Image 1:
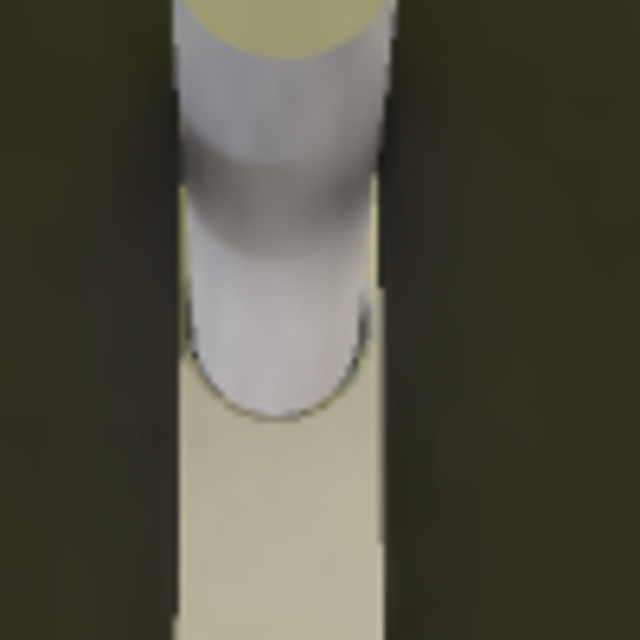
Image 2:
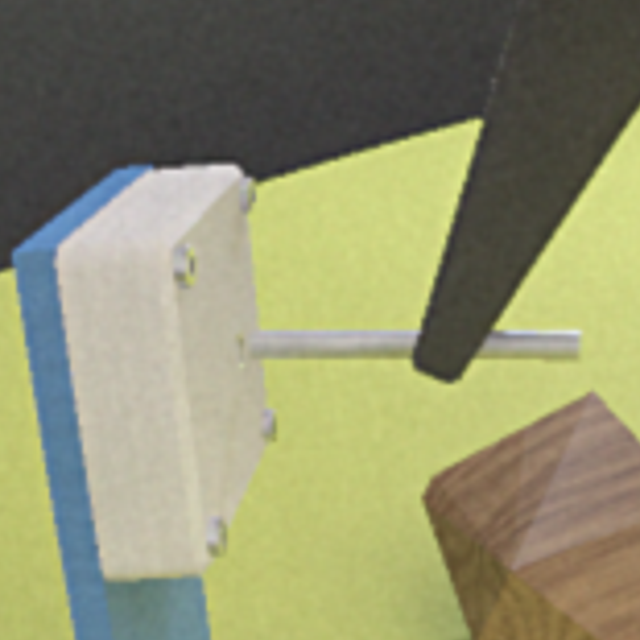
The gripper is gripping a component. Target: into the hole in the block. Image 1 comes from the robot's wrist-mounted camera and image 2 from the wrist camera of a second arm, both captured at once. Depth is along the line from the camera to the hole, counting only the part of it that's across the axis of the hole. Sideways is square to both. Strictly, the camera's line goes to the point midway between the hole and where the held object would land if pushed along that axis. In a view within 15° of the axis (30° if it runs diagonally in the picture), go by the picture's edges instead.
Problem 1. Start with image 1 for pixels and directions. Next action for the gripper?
Swing the component's rear end 2° down in the image, pivoting on its tip. Shift the component 0.6 mm up in the image. Then push it straight in.
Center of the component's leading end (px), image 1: (275, 332)
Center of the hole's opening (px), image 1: (276, 319)
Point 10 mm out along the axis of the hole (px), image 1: (276, 281)
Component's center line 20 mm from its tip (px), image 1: (278, 221)
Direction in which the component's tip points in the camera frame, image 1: [0.00, 0.33, 0.94]
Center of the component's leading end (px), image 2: (251, 345)
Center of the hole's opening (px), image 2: (240, 349)
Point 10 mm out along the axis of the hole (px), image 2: (298, 346)
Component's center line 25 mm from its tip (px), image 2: (398, 344)
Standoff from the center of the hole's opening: 2.0 mm
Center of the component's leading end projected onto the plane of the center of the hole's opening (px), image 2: (240, 346)
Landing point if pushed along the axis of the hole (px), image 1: (275, 339)
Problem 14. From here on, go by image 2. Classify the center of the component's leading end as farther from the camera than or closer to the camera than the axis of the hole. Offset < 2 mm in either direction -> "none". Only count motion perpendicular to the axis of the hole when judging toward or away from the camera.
none
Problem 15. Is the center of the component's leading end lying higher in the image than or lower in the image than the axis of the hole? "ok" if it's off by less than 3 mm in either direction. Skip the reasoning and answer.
ok
